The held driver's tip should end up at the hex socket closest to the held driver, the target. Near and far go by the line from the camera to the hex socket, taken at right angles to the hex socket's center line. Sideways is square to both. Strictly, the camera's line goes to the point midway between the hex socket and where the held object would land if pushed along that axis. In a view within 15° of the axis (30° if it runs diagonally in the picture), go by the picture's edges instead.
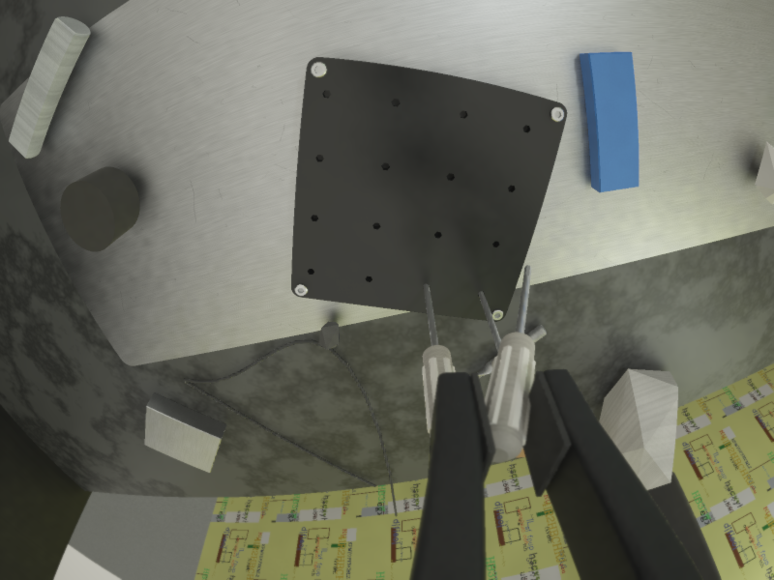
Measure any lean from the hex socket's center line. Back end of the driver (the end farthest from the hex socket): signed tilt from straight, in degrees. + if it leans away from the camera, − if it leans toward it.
-13°
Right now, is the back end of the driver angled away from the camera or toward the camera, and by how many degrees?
Toward the camera, 13 degrees
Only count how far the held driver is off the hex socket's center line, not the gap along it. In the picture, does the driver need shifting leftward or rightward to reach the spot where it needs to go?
It needs shifting leftward.
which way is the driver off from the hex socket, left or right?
right
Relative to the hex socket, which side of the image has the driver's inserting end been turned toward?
Right
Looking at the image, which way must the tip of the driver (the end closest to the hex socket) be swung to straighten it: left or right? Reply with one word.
left
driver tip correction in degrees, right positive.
-16
